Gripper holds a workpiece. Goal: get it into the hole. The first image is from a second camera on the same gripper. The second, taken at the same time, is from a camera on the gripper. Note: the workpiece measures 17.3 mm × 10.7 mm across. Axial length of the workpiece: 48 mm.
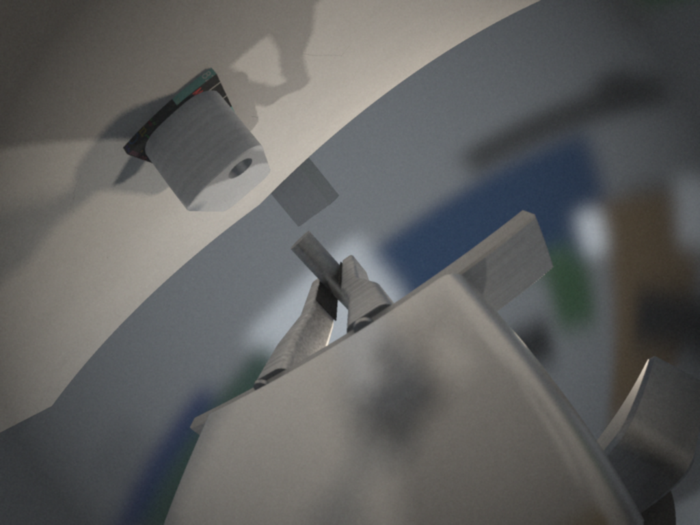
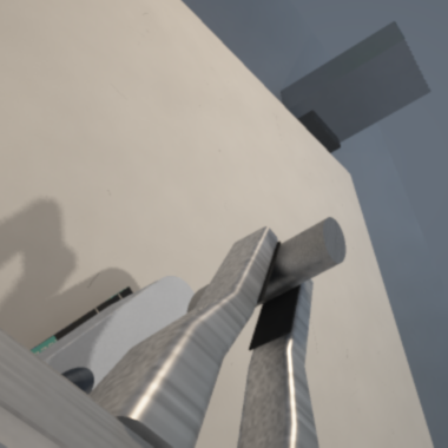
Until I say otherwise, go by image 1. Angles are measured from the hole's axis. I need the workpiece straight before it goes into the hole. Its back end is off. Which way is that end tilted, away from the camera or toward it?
Toward the camera.
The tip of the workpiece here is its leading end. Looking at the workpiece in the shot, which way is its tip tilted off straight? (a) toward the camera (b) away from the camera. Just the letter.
b
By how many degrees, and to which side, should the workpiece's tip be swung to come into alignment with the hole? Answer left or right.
2 degrees, right
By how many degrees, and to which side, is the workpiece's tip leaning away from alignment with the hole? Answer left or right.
2 degrees, left
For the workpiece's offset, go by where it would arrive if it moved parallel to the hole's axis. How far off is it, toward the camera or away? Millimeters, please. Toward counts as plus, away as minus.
-17 mm
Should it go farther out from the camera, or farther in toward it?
Farther in toward the camera, 17 mm.
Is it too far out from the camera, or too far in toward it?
Too far out from the camera, 17 mm.
